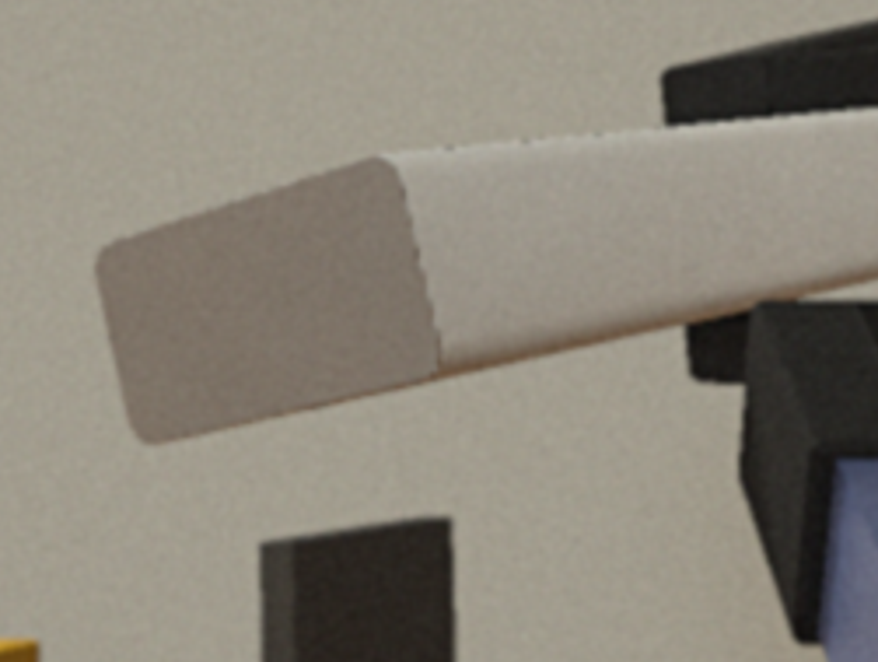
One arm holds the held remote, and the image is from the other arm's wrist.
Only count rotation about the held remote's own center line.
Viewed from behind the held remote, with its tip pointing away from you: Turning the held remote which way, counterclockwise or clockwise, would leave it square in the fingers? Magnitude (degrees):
10° counterclockwise
